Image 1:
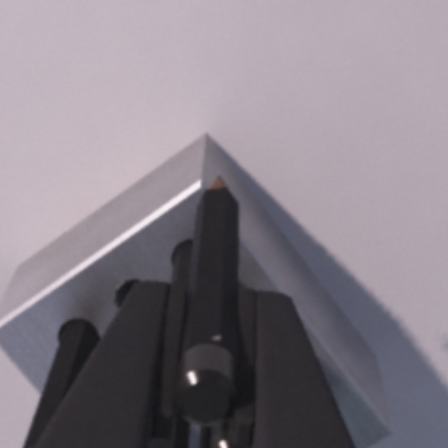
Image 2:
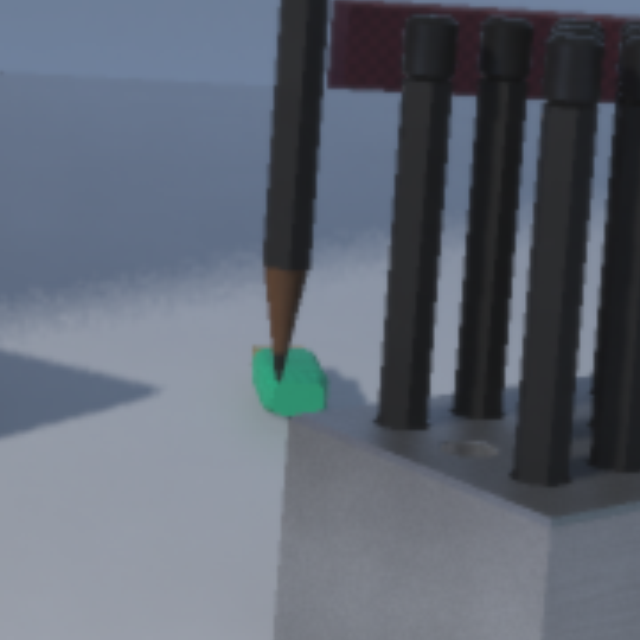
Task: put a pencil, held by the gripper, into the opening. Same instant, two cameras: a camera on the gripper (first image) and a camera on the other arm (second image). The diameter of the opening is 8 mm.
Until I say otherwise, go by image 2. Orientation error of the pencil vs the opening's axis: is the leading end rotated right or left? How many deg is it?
0°
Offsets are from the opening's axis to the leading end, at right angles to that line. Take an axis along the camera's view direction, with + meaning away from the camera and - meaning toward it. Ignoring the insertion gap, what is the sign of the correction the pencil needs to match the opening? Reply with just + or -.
-
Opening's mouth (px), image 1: (135, 298)
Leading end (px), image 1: (219, 177)
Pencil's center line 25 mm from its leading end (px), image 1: (217, 221)
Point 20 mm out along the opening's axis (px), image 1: (125, 341)
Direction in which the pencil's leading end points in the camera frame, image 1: [0.01, -0.26, 0.96]
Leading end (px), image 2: (278, 380)
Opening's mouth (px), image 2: (468, 448)
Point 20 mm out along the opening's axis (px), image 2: (479, 303)
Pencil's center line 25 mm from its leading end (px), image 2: (290, 208)
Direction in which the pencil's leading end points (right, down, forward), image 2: [-0.07, 0.99, 0.08]
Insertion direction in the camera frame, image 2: [-0.07, 0.99, 0.08]
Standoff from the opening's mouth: 4 mm
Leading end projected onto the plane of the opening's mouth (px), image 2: (276, 405)
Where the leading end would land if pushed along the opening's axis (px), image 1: (220, 172)
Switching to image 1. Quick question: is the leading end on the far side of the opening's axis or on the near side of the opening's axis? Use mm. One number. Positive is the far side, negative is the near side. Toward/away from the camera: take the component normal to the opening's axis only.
-28
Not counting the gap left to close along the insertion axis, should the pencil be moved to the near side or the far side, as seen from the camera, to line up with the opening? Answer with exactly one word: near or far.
far
